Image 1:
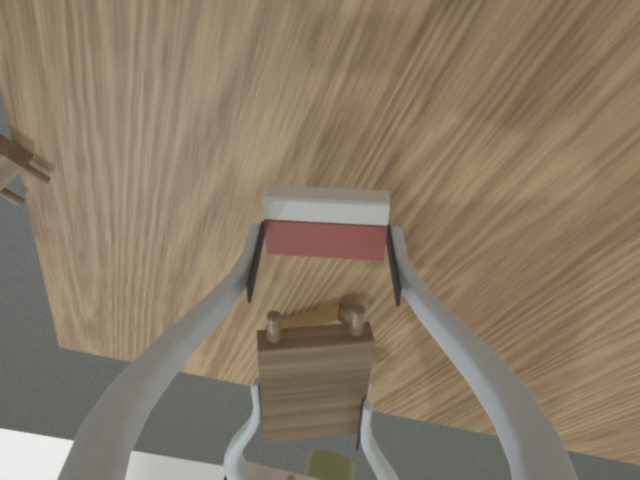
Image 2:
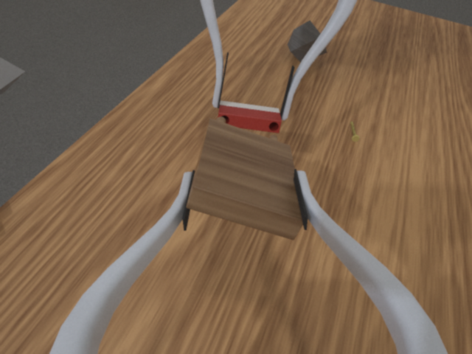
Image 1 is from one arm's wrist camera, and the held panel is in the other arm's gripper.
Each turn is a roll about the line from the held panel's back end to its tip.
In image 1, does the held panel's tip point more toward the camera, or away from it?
Toward
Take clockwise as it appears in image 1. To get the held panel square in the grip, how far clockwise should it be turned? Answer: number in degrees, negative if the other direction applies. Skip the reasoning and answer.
21
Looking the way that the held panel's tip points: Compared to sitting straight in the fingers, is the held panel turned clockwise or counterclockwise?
Clockwise
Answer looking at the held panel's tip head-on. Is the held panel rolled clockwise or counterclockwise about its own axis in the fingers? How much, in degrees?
21° counterclockwise
